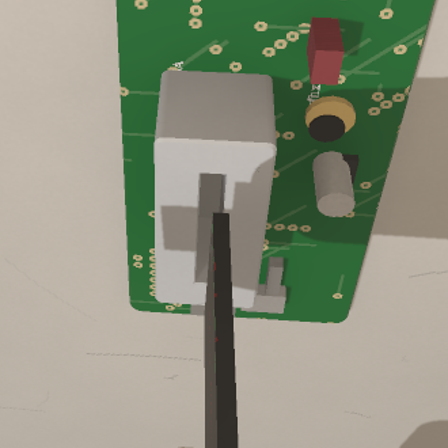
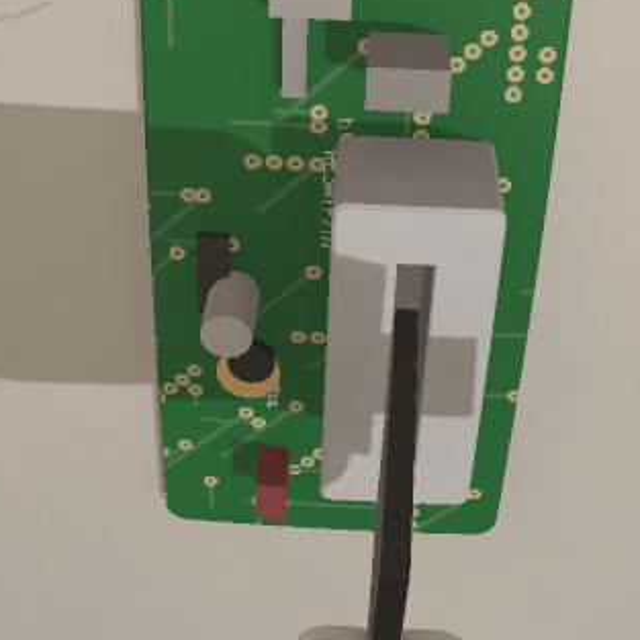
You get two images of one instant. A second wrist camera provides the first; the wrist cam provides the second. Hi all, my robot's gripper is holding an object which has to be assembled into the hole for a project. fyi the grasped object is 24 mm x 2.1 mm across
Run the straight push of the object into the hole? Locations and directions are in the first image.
No. Move the object 1 mm left. Then push it straight in.
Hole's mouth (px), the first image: (209, 233)
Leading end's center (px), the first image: (215, 266)
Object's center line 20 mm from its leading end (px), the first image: (218, 411)
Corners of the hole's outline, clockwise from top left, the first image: (200, 174), (226, 175), (217, 284), (195, 283)
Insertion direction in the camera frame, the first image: [0.07, -0.63, 0.78]
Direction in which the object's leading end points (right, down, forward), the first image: [0.03, -0.63, 0.78]
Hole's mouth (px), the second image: (406, 371)
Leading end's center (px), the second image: (396, 409)
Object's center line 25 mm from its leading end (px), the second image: (385, 608)
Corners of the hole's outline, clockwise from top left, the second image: (397, 265), (434, 266), (414, 464), (381, 463)
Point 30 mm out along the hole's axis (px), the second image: (408, 603)
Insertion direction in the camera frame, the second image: [0.07, -0.40, 0.92]
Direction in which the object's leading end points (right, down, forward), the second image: [0.10, -0.39, 0.92]
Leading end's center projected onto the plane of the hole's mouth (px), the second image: (396, 372)
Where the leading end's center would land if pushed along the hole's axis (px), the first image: (216, 233)
